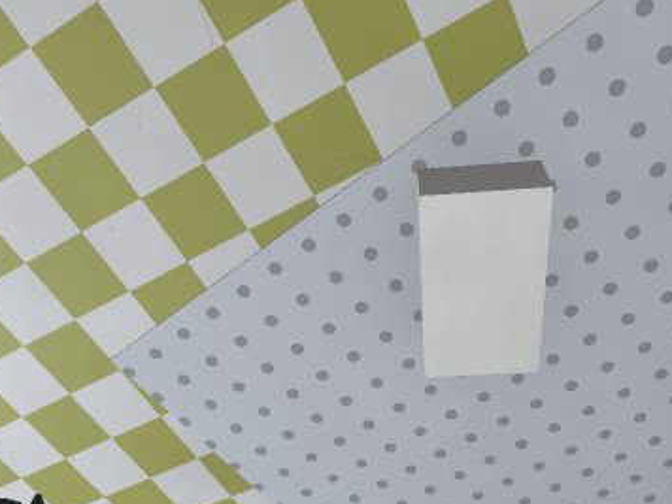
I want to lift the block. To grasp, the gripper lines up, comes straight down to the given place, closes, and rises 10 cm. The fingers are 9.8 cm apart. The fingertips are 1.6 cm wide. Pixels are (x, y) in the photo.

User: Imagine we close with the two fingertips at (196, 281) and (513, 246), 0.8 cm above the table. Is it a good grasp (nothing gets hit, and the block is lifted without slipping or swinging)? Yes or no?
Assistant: No
